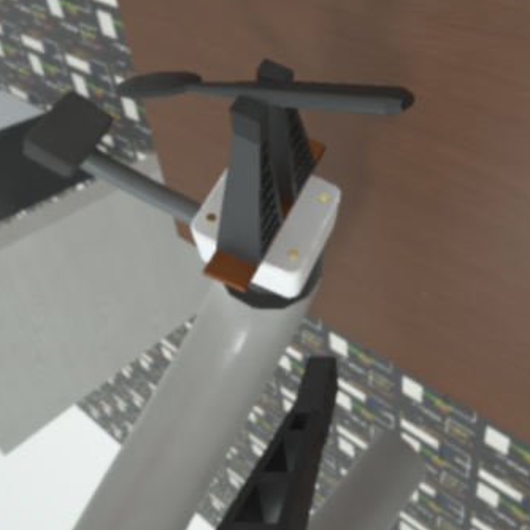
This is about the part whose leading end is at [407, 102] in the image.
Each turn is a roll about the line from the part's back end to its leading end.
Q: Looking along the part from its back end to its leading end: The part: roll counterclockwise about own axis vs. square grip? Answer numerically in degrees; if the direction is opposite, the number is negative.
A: 26
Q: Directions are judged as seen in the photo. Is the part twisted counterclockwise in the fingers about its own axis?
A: No
